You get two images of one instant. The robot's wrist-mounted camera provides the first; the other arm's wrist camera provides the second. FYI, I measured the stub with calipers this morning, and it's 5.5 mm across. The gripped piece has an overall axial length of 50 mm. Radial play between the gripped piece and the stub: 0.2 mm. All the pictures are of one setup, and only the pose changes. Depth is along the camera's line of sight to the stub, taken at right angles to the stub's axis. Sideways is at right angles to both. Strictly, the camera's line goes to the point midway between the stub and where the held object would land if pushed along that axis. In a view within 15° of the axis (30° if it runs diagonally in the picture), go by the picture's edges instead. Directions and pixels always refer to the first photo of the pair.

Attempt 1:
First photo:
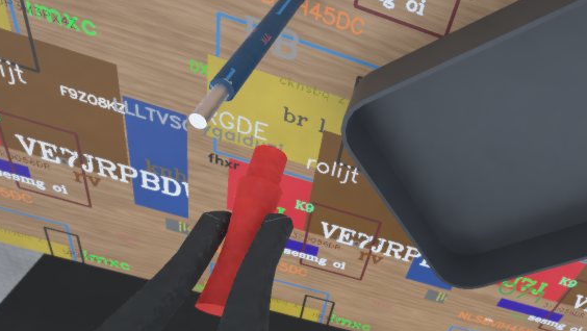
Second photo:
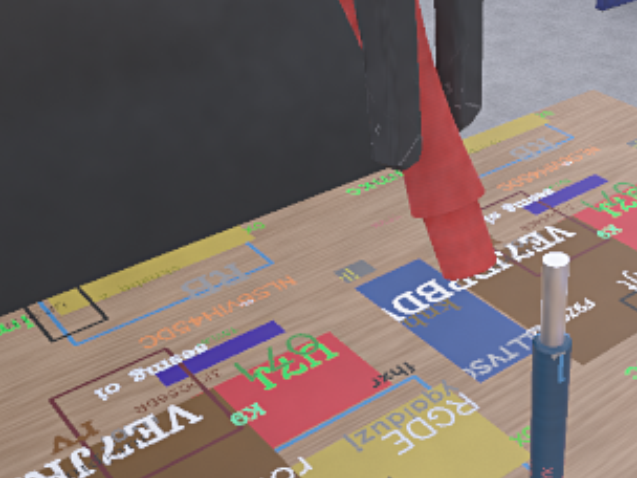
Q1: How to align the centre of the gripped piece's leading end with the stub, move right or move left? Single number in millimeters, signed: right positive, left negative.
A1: -22.8
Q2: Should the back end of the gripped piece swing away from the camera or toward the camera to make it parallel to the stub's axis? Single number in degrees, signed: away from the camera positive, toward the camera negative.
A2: -20

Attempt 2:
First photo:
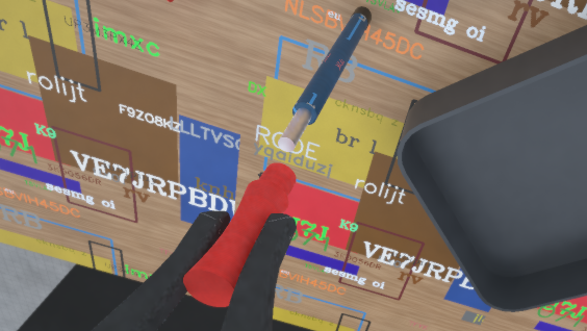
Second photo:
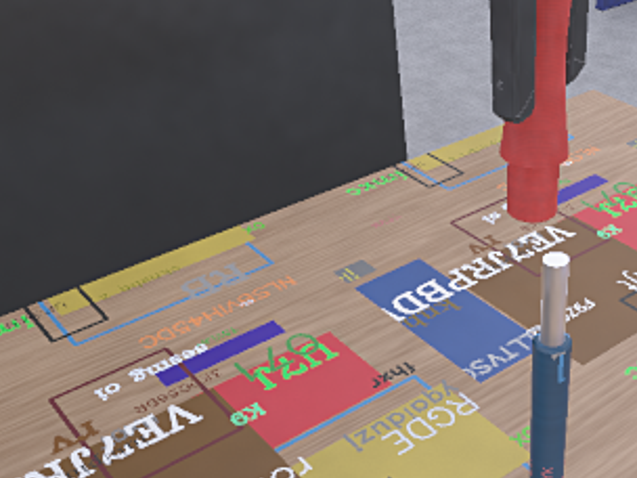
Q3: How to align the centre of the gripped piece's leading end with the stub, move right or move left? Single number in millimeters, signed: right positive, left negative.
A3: -3.4

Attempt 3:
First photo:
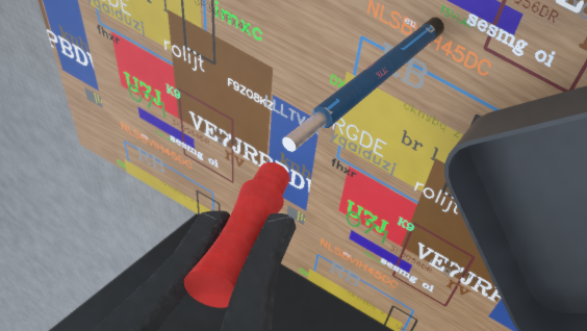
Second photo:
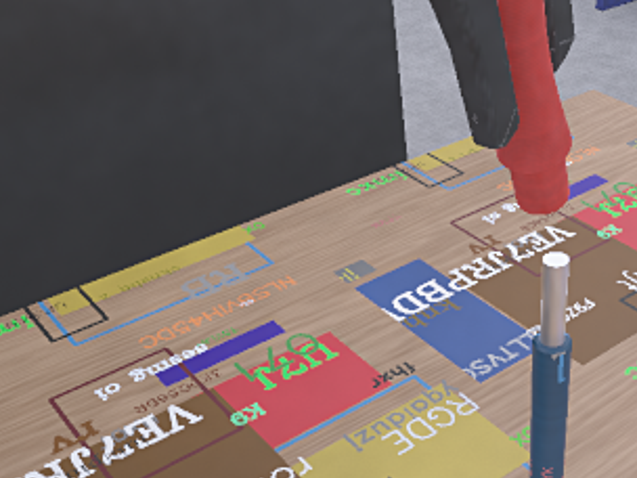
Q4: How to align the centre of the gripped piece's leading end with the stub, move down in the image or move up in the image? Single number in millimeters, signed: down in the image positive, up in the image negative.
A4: -4.6
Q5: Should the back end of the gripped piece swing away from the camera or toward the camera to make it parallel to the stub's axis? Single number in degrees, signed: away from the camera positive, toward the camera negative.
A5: 15
